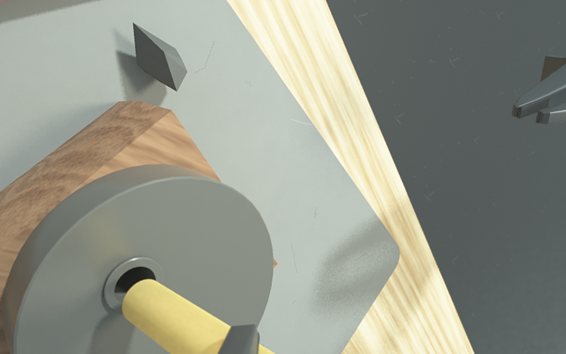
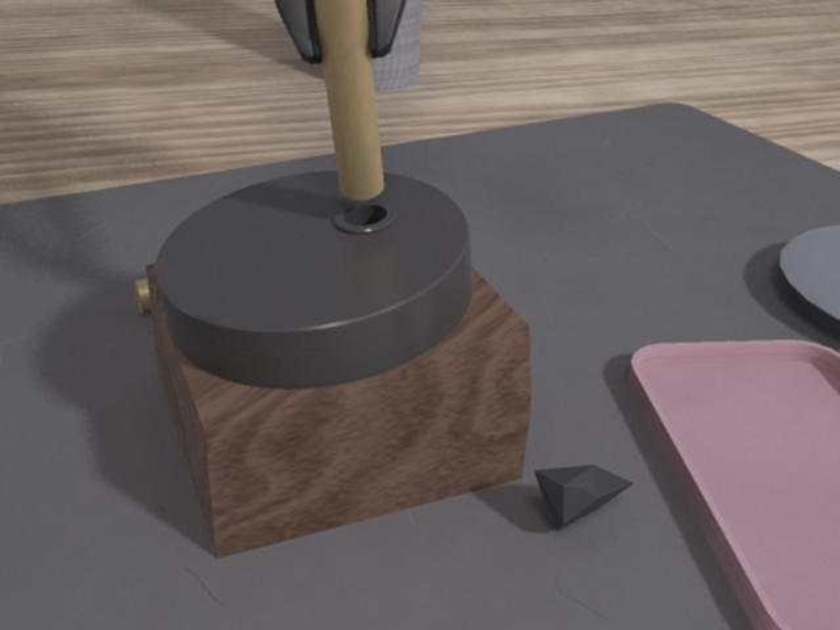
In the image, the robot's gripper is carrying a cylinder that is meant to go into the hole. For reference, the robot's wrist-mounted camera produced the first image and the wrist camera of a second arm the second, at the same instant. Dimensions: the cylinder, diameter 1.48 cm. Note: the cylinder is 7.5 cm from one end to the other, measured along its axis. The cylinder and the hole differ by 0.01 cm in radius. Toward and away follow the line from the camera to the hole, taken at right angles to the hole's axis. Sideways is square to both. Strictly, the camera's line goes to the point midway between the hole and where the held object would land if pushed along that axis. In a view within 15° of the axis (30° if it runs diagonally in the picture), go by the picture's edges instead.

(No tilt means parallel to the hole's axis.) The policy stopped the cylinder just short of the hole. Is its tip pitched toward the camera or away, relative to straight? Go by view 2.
Its tip is pitched away from the camera.
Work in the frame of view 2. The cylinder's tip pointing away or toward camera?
away
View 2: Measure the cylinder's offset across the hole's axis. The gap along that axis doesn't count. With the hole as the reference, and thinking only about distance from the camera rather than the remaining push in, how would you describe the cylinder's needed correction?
Closer to the camera
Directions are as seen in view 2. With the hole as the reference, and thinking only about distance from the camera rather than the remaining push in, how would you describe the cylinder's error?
Further from the camera than the target
